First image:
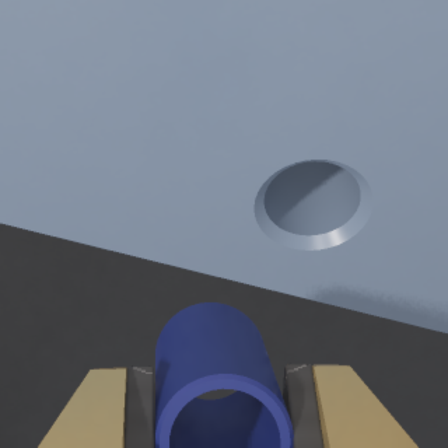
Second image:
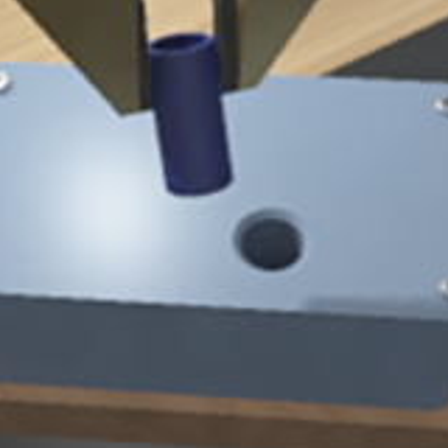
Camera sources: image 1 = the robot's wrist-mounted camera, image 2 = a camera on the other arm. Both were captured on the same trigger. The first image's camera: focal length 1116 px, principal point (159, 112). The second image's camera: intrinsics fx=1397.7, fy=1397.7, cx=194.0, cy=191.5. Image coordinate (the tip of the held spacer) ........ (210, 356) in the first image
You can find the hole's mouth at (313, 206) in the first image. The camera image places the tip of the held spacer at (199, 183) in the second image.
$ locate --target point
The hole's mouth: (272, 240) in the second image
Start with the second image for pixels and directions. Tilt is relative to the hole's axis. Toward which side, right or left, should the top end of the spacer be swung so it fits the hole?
right
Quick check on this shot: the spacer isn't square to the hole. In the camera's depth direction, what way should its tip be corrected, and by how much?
Away from the camera, 30.5°
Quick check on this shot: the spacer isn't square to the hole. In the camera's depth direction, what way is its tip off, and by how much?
Toward the camera, 30.5°
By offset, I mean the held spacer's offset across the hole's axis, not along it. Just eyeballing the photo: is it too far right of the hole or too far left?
It's too far left.
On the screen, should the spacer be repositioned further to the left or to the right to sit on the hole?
It should be repositioned further to the right.
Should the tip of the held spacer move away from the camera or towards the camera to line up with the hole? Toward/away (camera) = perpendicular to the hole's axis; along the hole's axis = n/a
away
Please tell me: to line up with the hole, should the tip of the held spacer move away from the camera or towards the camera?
away
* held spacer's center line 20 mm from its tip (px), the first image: (223, 434)
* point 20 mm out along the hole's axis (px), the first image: (337, 346)
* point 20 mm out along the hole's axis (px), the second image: (275, 164)
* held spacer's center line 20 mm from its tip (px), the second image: (180, 54)
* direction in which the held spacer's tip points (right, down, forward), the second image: [0.14, 0.91, 0.38]
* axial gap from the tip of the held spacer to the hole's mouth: 20.4 mm
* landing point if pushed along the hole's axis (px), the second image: (202, 260)
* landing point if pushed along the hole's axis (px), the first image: (203, 212)
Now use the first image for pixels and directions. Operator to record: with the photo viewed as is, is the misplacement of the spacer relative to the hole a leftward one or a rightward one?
Leftward
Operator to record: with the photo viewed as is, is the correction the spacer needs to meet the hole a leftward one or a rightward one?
Rightward
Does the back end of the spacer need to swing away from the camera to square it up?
Yes
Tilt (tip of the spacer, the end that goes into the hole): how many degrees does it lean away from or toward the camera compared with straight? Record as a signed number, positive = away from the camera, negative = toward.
31.0°
